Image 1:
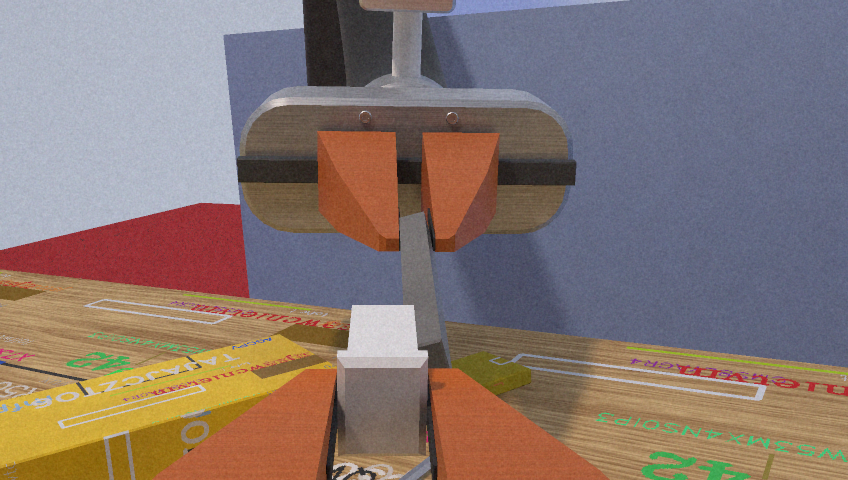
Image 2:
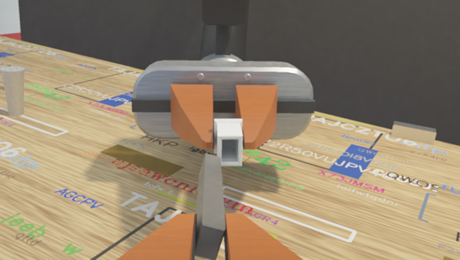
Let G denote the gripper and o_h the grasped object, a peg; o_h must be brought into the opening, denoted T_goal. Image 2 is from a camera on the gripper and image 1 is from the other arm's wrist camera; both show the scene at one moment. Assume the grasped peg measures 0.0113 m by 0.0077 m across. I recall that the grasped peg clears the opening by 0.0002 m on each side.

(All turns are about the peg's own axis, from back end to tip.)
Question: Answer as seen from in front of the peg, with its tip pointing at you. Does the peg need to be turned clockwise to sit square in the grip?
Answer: yes
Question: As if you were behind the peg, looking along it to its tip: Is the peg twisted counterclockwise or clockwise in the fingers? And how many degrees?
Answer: clockwise, 16°
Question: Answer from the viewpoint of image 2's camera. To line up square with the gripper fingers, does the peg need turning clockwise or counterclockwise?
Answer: counterclockwise
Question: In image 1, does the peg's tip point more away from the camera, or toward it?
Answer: toward
